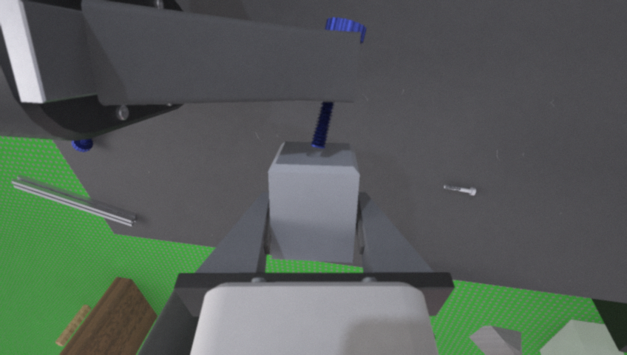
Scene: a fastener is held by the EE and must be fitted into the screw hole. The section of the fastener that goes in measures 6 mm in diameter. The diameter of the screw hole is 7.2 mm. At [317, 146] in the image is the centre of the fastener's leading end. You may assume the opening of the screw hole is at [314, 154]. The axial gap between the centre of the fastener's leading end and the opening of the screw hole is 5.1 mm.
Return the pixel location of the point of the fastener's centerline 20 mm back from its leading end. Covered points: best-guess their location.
[330, 94]
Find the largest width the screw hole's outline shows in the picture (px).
17
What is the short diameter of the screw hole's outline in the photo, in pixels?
6
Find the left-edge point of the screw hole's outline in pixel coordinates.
[306, 154]
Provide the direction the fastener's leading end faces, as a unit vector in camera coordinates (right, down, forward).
[-0.23, 0.94, 0.24]
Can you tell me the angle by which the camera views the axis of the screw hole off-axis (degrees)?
71
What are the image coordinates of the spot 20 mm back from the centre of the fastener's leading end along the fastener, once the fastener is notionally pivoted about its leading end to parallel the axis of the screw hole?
[318, 93]
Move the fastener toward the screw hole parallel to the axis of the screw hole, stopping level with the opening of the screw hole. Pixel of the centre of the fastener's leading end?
[317, 159]
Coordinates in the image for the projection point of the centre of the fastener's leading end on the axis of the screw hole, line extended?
[315, 142]
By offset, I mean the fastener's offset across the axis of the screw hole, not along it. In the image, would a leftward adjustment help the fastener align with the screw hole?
Yes
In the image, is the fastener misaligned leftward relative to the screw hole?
No
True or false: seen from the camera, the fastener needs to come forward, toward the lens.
False
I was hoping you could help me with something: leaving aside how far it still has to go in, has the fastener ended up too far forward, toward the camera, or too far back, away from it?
forward
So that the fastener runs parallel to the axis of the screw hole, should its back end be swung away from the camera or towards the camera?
towards
